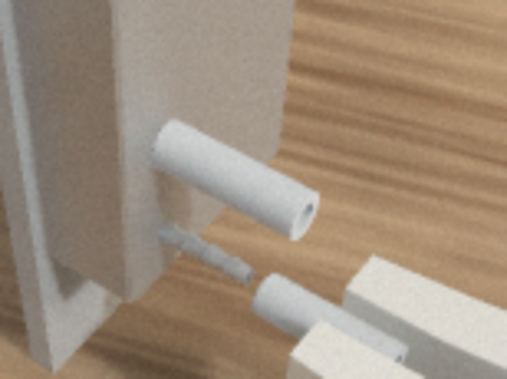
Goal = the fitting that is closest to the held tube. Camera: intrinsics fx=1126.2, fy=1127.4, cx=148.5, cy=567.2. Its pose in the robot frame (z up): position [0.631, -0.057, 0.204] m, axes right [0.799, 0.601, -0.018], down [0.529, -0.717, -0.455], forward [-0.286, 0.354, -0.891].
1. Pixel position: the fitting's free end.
(249, 277)
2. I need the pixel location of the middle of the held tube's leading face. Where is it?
(264, 293)
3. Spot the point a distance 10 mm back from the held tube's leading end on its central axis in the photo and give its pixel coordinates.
(308, 318)
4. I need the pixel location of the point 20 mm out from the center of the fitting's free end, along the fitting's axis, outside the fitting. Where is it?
(342, 328)
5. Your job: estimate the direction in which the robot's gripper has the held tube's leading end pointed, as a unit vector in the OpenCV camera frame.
[-0.78, -0.54, 0.32]
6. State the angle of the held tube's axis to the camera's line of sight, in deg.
69.0
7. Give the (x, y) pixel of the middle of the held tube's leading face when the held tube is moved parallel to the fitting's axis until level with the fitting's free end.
(254, 287)
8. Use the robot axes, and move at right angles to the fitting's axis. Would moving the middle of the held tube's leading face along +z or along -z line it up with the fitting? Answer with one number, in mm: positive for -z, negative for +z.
-5
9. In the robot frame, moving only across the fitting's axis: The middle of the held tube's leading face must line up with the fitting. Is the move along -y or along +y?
-y
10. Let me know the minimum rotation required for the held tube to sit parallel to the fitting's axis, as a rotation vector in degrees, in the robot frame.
[0, 2, 2]
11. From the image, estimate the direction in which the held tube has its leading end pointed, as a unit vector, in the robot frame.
[-1.00, 0.03, -0.03]
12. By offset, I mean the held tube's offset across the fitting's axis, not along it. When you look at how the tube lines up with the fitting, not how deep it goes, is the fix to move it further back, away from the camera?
No
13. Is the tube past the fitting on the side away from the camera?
Yes
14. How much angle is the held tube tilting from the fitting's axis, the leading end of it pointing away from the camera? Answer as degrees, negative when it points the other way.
2.2
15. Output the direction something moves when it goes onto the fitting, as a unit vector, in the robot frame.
[-1.00, 0.00, 0.00]
